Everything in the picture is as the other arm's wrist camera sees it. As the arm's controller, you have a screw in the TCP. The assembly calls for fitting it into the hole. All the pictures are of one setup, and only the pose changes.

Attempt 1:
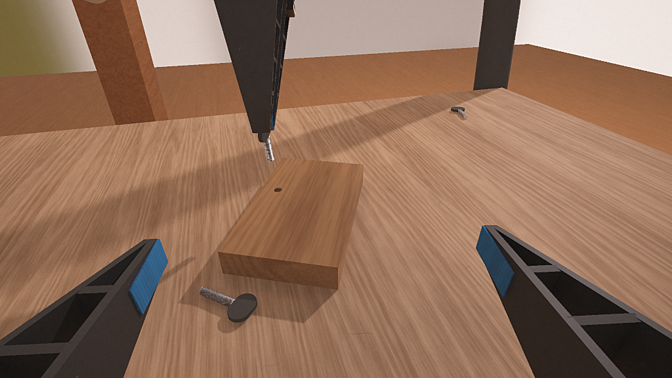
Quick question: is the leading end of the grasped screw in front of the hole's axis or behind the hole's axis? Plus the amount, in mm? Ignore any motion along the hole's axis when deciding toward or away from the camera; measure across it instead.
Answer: 0 mm

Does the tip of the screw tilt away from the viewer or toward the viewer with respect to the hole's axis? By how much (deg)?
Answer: Away, 20°

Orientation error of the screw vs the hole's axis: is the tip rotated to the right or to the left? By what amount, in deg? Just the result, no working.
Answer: Right, 3°
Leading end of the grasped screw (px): [270, 159]
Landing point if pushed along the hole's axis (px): [274, 190]

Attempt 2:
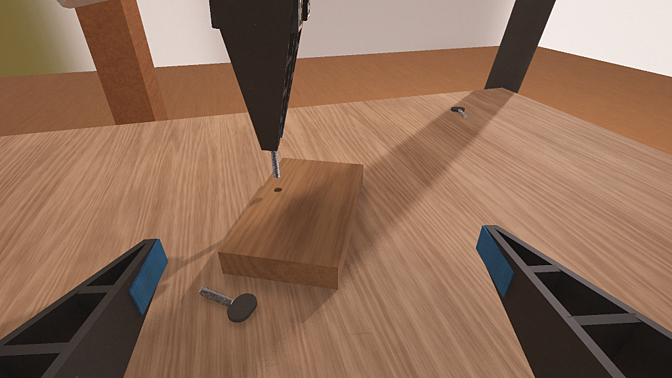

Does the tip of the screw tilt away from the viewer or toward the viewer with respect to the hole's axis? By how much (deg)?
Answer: Toward, 3°

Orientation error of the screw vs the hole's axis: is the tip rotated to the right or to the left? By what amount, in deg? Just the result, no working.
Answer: 0°
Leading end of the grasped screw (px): [276, 177]
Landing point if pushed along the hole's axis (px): [277, 189]

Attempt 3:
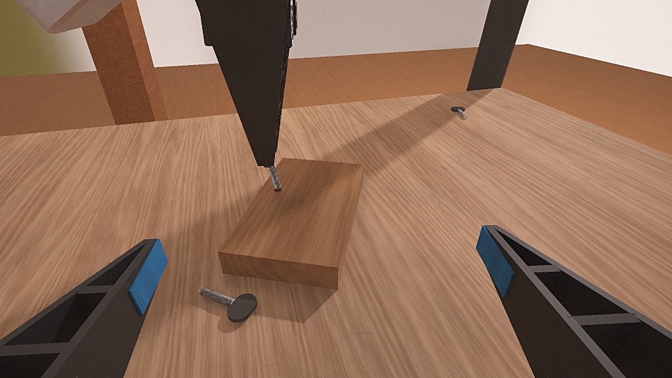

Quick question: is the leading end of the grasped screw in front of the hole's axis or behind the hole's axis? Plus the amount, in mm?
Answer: In front, 1 mm

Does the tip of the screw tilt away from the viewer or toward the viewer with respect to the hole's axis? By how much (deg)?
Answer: Away, 8°

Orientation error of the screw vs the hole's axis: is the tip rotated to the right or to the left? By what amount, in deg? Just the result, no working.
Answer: Right, 8°
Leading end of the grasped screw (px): [277, 186]
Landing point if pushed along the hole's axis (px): [277, 190]

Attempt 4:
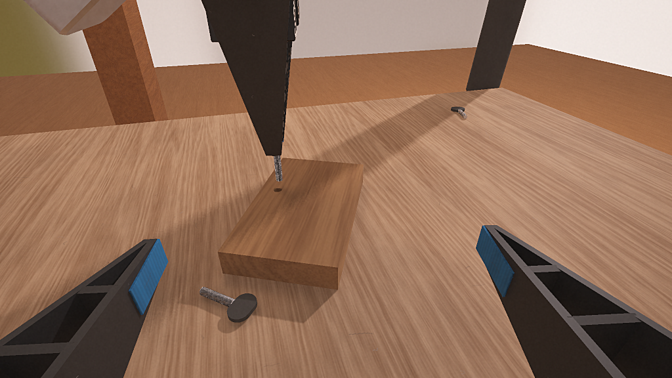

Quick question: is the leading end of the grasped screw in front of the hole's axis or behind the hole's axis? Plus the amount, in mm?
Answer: Behind, 3 mm

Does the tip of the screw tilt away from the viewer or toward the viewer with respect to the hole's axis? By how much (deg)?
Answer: 0°

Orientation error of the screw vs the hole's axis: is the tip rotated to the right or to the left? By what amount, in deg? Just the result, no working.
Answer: 0°
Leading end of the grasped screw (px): [279, 179]
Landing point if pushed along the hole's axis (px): [280, 186]

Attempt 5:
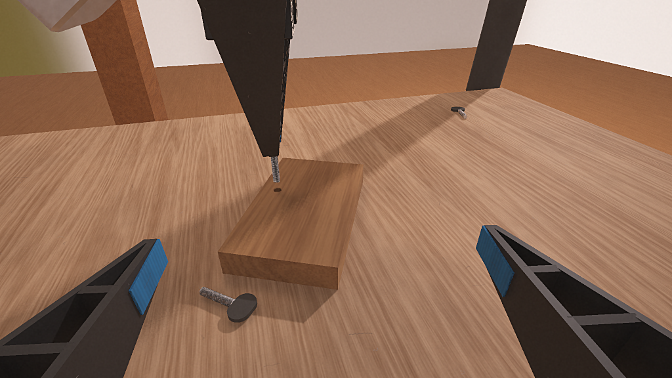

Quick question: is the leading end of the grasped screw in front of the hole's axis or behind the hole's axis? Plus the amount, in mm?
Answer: 0 mm

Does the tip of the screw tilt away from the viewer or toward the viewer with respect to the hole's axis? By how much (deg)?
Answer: 0°

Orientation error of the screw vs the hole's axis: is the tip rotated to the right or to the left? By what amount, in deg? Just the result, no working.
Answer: 0°
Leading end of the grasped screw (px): [276, 181]
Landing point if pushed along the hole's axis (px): [277, 189]

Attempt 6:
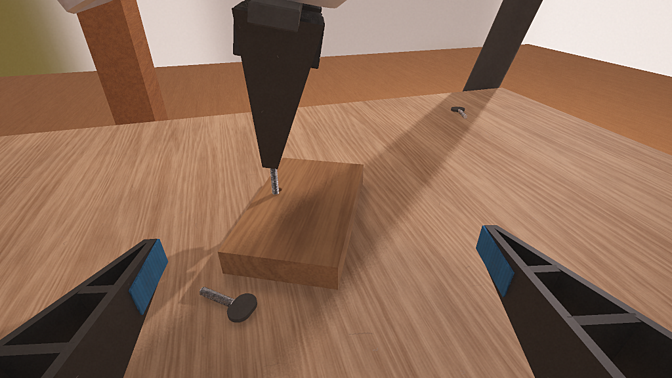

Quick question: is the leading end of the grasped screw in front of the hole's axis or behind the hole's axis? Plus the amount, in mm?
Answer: In front, 4 mm

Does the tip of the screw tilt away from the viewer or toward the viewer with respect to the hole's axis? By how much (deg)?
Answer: Toward, 7°

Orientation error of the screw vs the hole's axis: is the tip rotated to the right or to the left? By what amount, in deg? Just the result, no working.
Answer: Left, 1°
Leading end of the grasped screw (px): [275, 193]
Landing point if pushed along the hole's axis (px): [275, 193]

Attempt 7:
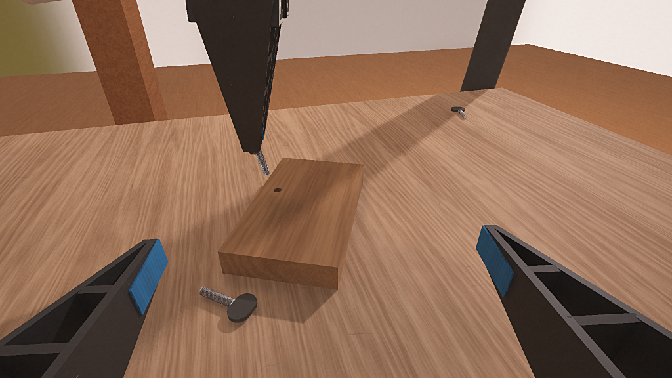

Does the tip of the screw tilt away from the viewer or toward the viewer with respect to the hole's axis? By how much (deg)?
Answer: Away, 10°

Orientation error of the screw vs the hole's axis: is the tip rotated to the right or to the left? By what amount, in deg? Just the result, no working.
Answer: Right, 11°
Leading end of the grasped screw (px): [266, 173]
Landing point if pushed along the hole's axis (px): [268, 190]

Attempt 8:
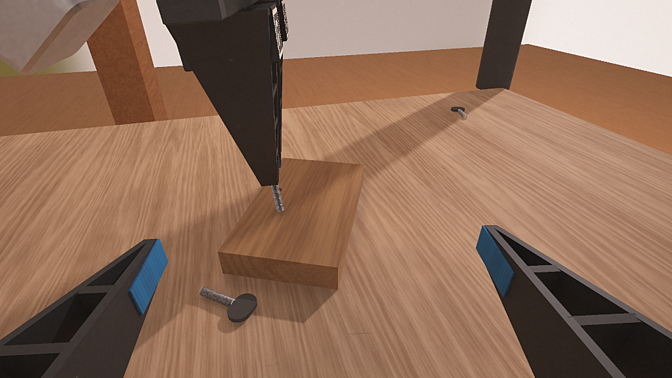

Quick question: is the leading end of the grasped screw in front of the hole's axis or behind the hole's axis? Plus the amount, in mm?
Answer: In front, 22 mm

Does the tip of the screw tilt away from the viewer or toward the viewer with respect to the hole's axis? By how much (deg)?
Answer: Toward, 4°

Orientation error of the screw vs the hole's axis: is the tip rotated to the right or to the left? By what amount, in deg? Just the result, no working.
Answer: Right, 6°
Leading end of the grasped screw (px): [280, 210]
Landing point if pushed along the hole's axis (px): [280, 210]
